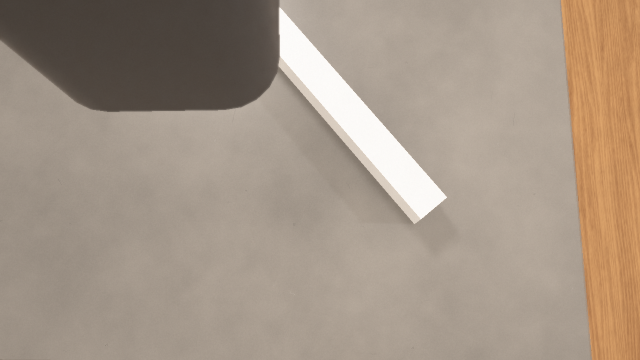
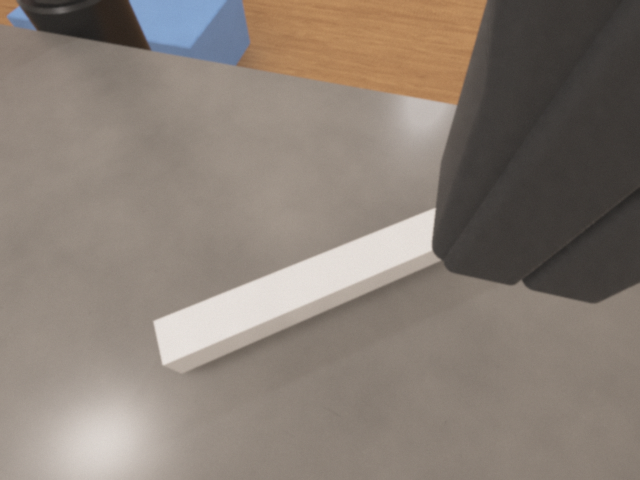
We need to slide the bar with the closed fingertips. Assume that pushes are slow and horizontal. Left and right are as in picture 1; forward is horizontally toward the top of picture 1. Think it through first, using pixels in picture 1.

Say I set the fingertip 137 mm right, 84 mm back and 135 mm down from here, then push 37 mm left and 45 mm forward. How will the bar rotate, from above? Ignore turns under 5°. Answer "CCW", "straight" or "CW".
Center of mass: (332, 98)
Path: (480, 265) to (419, 195)
Looking along the push, its line passes 2 mm right of the center of mass.
That leaves almost no lever to turn it.
Answer: straight
